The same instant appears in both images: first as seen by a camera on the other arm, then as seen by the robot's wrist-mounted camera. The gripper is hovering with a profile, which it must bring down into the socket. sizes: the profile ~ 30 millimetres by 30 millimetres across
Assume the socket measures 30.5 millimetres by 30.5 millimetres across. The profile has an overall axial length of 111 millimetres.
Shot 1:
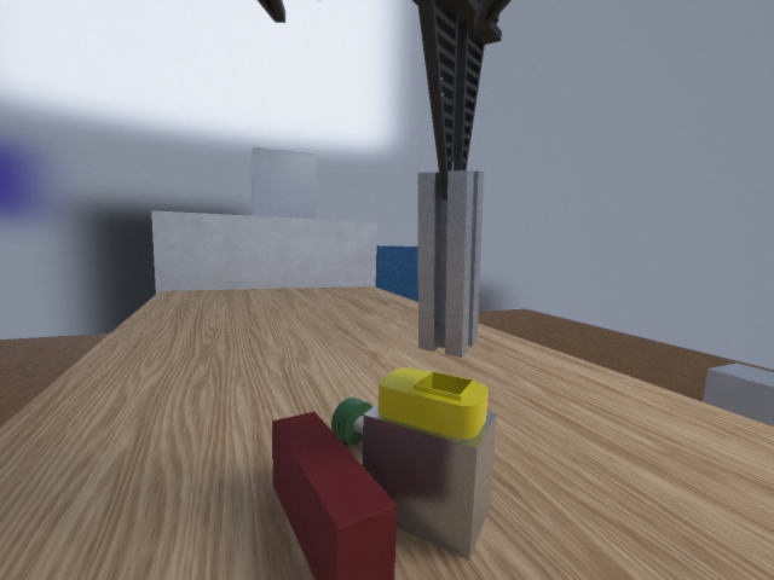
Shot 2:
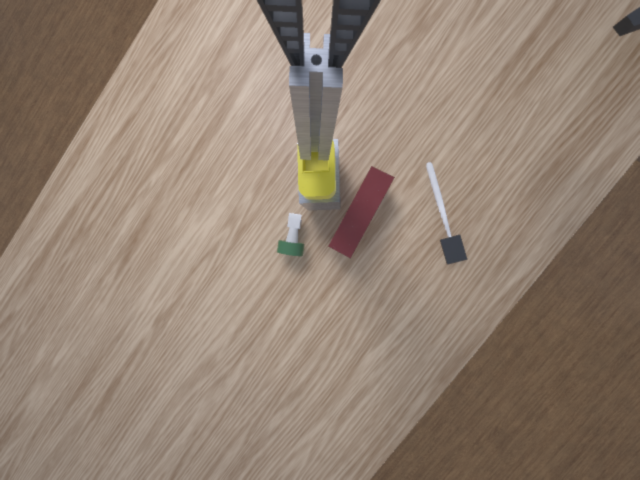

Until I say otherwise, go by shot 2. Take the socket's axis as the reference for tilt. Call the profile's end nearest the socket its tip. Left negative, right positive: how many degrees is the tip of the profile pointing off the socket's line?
-8°
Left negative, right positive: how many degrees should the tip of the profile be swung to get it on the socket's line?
8°
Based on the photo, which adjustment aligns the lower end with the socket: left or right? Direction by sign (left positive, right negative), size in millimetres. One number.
4.1
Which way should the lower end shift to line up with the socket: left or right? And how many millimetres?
Left, 4.1 mm
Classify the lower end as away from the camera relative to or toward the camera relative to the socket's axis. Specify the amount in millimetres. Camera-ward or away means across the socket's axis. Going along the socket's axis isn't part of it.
Away, 0.9 mm
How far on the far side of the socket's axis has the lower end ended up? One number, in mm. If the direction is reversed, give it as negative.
0.9
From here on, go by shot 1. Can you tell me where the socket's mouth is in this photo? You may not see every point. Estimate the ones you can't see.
(445, 382)
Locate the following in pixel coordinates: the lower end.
(448, 344)
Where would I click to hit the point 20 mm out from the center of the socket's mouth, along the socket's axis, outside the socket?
(446, 354)
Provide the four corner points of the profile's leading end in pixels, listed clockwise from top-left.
(418, 348), (436, 333), (477, 340), (461, 357)
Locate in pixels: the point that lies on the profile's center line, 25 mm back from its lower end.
(449, 309)
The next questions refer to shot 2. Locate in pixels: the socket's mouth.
(314, 157)
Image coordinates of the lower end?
(314, 145)
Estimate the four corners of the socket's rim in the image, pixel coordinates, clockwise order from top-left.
(302, 145), (327, 144), (328, 169), (302, 171)
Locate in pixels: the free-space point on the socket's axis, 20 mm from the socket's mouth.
(312, 151)
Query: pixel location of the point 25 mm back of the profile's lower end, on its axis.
(315, 134)
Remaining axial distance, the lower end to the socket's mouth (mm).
28.4 mm
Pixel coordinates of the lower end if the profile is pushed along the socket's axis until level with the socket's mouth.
(317, 155)
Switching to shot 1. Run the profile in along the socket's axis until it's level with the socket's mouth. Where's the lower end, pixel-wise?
(446, 384)
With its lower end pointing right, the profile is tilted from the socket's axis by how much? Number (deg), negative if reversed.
2
